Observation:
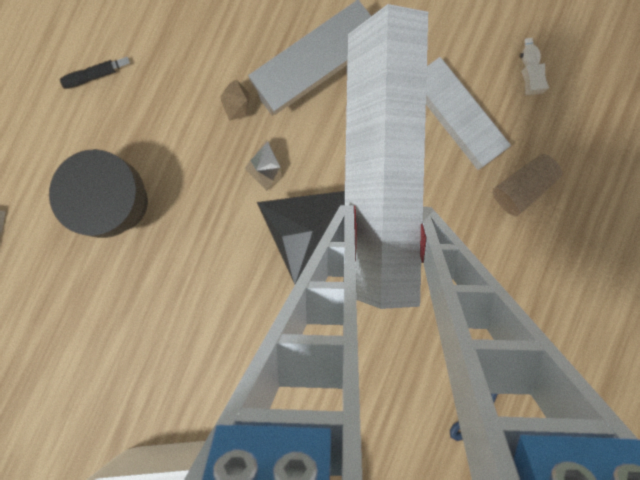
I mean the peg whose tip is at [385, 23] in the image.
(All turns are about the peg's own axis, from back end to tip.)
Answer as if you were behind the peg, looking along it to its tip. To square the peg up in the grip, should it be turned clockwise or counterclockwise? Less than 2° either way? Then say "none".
Counterclockwise
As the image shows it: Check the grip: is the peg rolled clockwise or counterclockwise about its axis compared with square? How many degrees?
Clockwise, 24°
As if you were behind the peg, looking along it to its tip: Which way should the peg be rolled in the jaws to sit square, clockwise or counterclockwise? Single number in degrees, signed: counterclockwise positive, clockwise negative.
24
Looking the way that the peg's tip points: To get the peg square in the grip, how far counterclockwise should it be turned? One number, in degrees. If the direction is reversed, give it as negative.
24
